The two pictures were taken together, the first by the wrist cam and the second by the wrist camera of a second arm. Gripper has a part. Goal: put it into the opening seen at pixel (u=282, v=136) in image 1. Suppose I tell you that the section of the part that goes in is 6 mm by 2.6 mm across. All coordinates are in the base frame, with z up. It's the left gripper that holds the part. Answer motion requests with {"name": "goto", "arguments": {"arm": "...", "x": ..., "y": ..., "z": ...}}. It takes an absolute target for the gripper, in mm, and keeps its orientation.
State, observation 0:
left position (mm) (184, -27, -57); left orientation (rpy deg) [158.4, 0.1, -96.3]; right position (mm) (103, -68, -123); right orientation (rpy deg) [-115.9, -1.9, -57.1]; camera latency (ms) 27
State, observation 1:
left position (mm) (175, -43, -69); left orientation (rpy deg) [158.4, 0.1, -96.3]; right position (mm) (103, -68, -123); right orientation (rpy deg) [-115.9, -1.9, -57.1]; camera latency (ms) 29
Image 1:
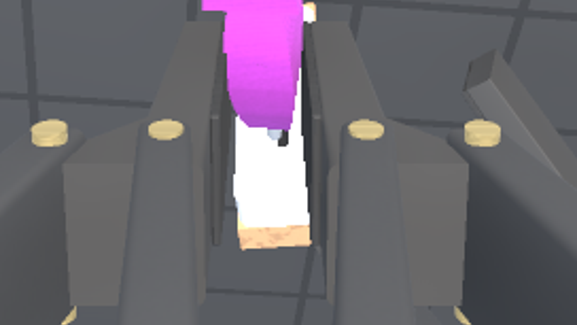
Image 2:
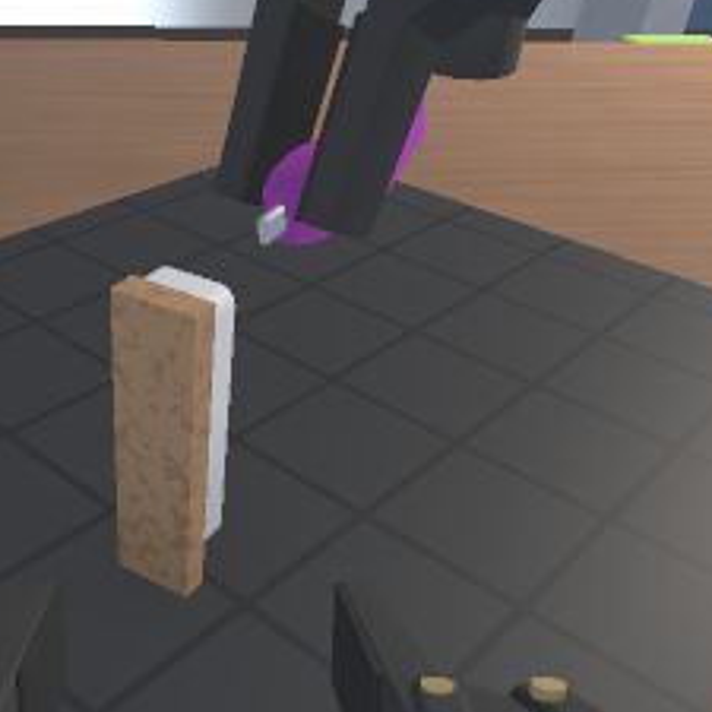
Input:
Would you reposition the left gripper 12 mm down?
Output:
{"name": "goto", "arguments": {"arm": "left", "x": 175, "y": -43, "z": -81}}

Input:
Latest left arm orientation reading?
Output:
[158.4, 0.1, -96.3]
